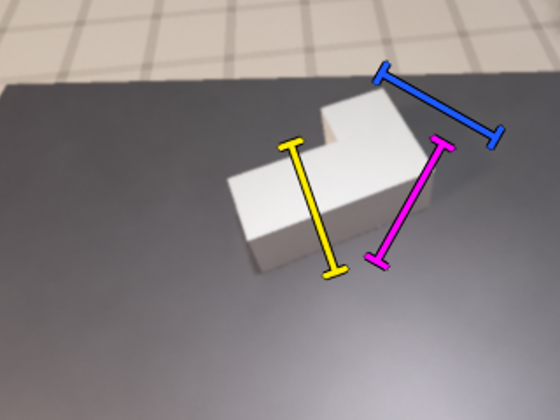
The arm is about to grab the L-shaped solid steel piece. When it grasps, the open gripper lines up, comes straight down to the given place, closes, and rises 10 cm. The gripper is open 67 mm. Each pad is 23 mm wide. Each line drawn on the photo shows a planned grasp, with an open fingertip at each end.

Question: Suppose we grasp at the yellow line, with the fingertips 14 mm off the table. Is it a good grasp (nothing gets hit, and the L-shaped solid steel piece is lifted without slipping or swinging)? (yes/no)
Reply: yes
